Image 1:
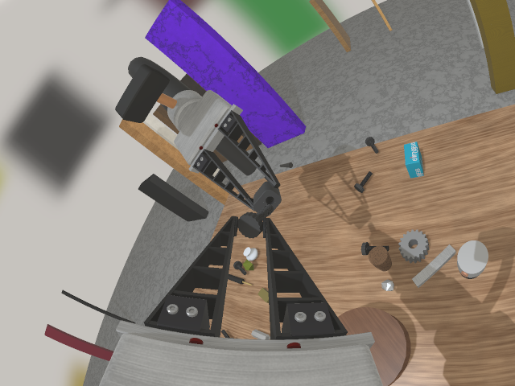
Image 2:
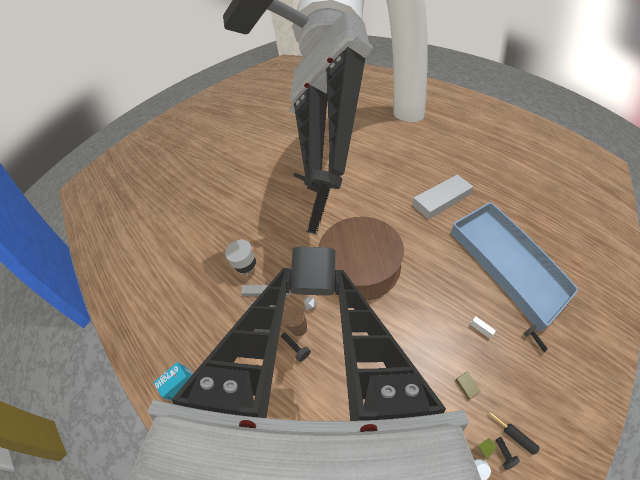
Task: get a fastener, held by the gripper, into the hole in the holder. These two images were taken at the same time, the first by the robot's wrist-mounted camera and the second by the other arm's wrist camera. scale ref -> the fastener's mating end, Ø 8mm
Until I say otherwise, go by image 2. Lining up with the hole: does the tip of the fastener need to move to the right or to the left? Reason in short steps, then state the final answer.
Tip at (311, 233), hole at (307, 252)
Gap along the axis ≈ 12.8 mm
Pushed straight in, it lands at (310, 252)
Its miss has a component of 3.3 px to the right
Scale that way ≈ 1.62 px/mm
Offset = 3.3 / 1.62 = 2.0 mm
Answer: left
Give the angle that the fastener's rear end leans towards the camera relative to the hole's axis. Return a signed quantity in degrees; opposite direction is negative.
22
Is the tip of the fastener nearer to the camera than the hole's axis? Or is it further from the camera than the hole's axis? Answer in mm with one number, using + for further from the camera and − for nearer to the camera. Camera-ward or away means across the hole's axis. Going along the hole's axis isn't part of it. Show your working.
Image 2: tip at (311, 233), hole at (307, 252)
Image 1: tip at (269, 208), hole at (270, 200)
Let g be the gap along the axis, d the offset away from image 2's camera, and s the offset to the right in image 2
s ≈ 2.1 mm
In image 2 it looks 12.0 mm out along the axis: 0.94 g - 0.34 d = 12.0
In image 1 it looks 6.5 mm out along the axis: 0.4 g + 0.64 d + 0.66 s = 6.5
Solving: g = 12.8 mm, d = 0.0 mm
Answer: 0.0
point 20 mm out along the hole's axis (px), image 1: (271, 209)
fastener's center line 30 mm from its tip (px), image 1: (254, 221)
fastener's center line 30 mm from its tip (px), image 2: (324, 188)
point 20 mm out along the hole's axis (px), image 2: (308, 222)
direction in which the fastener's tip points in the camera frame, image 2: [-0.27, 0.96, -0.01]
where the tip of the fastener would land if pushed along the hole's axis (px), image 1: (268, 202)
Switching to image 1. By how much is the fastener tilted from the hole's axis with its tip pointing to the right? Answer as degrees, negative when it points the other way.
25
